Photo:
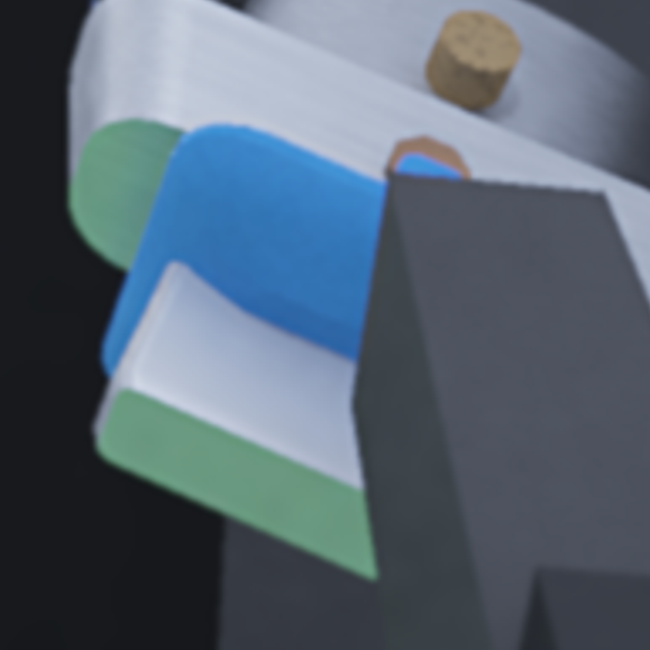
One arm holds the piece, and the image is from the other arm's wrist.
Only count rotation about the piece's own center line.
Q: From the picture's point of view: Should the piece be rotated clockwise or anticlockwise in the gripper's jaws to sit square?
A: Anticlockwise

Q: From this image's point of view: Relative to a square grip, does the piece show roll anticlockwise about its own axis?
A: No

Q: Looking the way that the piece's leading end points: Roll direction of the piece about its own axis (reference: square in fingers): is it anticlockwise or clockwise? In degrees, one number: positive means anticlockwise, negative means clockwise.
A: 14

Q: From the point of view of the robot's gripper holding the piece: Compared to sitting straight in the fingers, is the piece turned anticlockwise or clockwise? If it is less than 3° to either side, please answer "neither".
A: Anticlockwise
